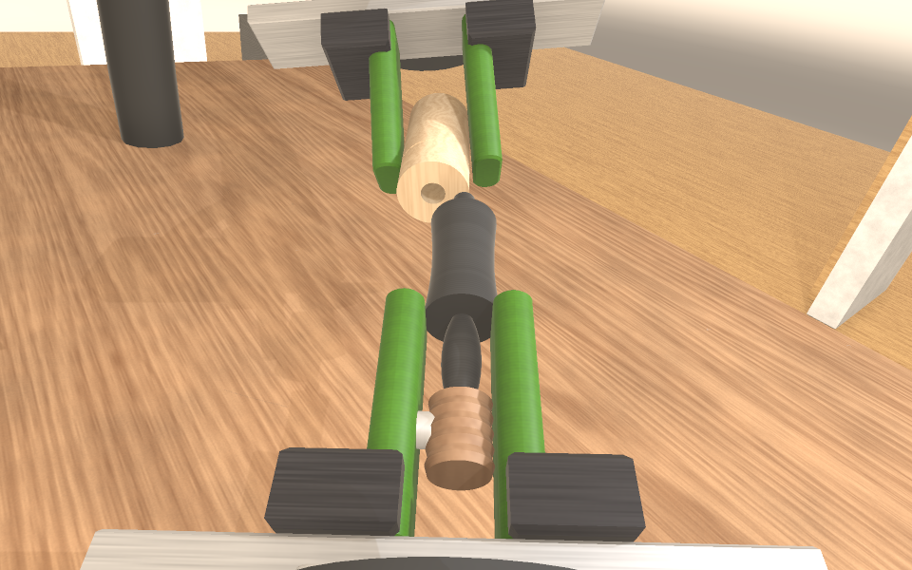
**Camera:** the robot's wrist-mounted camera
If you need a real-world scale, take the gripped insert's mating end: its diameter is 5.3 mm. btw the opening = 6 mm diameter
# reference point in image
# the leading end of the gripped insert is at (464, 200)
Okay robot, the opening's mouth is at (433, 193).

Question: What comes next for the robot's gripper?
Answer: Tilt the gripped insert's rear end 3° toward the camera, pivoting on its tip. Move the gripped insert 8 mm left and 1 mm toward the camera. Then push it straight in.

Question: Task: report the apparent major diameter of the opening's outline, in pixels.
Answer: 25 px

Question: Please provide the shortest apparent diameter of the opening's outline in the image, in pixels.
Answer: 21 px

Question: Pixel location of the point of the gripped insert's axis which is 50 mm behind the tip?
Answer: (461, 367)

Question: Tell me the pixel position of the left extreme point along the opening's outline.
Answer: (420, 192)

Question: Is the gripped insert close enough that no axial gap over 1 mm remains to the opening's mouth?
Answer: yes

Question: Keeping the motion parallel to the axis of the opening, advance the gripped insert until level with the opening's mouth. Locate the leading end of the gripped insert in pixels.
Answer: (464, 199)
